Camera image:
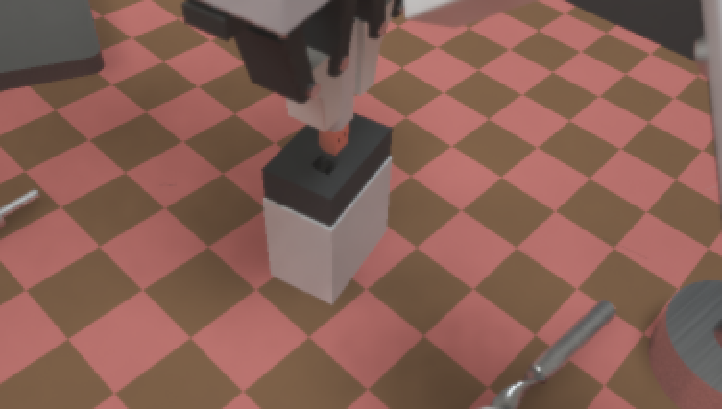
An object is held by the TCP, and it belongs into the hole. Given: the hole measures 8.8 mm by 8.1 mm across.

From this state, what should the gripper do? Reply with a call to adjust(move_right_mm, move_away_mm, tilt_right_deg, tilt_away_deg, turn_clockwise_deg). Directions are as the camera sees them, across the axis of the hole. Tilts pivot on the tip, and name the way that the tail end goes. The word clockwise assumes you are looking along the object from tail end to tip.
adjust(-2.4, 1.5, -1, 2, -1)

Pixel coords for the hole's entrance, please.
x=325, y=163

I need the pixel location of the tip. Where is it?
x=332, y=145

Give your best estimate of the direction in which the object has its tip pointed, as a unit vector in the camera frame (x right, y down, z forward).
[-0.10, 0.70, 0.71]

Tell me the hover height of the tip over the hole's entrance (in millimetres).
10.2

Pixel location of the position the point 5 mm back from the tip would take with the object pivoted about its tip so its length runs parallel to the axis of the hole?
x=332, y=134

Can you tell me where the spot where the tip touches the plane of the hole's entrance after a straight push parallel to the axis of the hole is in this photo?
x=332, y=166

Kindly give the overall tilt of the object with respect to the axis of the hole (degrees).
2
